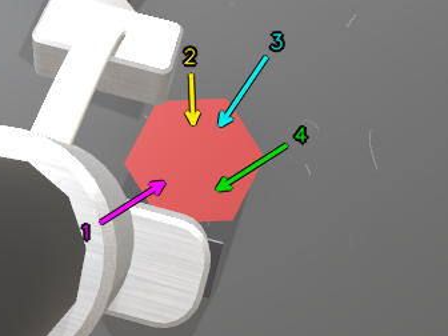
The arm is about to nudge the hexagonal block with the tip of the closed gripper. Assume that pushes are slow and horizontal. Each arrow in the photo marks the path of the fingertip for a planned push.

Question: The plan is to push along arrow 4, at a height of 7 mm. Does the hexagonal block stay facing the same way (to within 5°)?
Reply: No.
